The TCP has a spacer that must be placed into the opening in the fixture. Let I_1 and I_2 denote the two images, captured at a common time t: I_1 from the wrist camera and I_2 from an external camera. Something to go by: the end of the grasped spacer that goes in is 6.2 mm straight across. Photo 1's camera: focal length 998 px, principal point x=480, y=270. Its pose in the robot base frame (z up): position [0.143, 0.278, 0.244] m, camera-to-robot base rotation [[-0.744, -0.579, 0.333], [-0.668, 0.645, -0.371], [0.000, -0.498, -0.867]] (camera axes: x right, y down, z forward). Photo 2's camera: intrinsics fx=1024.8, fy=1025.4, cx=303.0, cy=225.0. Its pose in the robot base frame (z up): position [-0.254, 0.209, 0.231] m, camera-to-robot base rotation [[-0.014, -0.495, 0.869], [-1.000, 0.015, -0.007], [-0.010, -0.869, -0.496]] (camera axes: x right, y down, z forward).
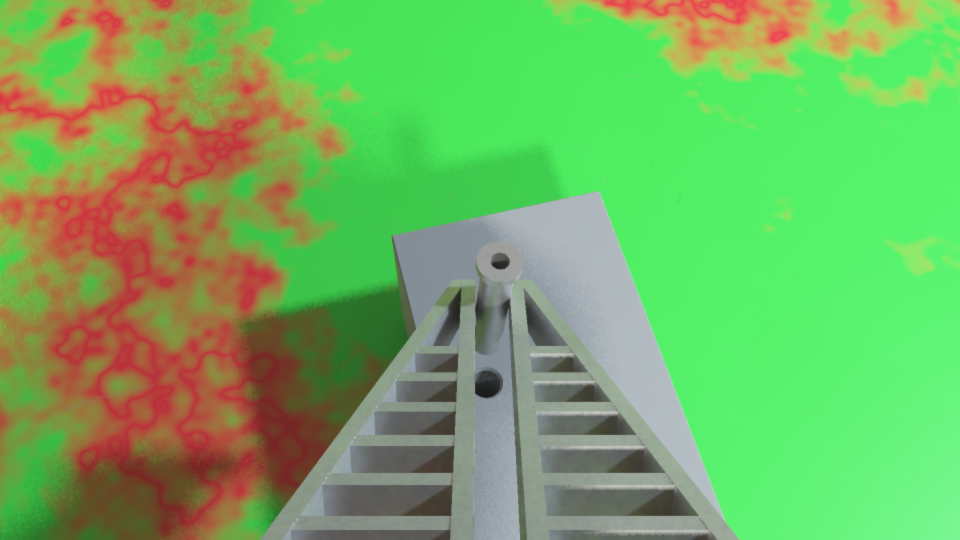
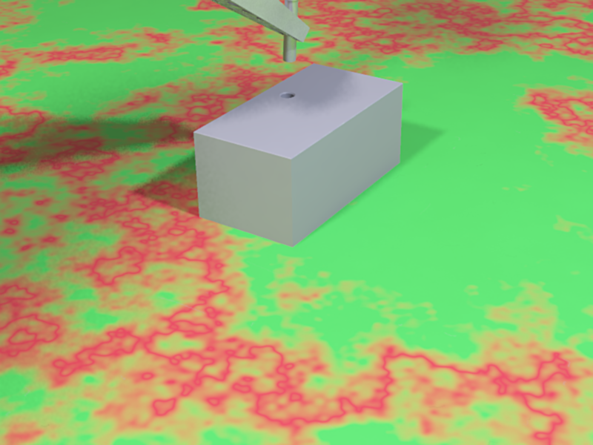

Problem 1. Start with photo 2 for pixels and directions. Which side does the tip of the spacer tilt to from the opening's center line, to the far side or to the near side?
Far side
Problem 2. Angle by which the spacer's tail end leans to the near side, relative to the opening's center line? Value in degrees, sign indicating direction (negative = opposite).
3
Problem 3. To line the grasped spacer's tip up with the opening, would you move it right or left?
Left
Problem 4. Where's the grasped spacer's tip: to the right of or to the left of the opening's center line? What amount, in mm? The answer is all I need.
Right, 1.2 mm
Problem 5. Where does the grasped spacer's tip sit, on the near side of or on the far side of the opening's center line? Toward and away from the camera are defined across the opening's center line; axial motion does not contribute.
Far side
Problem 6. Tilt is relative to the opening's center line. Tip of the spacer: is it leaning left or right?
Left.
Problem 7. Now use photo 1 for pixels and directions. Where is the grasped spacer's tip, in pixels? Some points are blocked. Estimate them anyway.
x=486, y=341
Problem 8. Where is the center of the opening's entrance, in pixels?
x=485, y=383
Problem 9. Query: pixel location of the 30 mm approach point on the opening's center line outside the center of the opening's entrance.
x=486, y=320
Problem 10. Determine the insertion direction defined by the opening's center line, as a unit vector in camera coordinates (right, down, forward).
[0.00, 0.50, 0.87]
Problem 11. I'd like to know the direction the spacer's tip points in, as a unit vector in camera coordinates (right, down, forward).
[-0.07, 0.50, 0.86]
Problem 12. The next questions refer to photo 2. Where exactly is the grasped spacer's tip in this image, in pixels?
x=289, y=59
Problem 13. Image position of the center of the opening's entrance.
x=287, y=95
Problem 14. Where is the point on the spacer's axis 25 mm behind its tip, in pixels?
x=291, y=8
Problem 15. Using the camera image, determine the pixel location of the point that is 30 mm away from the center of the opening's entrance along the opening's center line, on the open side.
x=286, y=34
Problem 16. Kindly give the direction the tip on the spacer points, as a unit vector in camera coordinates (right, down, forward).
[-0.04, 0.84, 0.54]
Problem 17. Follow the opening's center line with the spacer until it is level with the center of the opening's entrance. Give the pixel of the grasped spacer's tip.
x=289, y=94
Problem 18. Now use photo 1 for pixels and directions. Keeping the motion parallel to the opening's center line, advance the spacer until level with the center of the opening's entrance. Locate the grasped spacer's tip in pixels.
x=485, y=375
